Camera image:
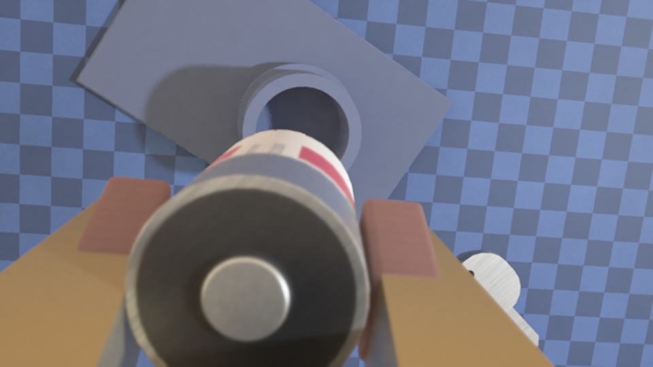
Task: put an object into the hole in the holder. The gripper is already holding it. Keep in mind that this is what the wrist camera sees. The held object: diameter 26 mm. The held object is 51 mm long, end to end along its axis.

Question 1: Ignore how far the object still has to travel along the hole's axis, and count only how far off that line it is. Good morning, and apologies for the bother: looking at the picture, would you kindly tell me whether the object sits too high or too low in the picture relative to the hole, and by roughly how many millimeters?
Too low, by 1.7 mm
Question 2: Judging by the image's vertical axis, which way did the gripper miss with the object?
Down
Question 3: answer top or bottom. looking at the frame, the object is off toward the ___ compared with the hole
bottom
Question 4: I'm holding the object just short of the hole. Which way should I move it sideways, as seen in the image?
Right.
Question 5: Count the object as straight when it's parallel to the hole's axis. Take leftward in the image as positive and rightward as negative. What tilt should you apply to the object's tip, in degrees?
6.3°
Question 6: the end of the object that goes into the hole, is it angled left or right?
right
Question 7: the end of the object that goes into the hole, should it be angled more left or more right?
left
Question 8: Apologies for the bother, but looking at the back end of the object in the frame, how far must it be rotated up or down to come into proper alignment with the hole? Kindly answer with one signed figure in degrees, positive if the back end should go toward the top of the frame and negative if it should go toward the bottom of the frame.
-1.9°
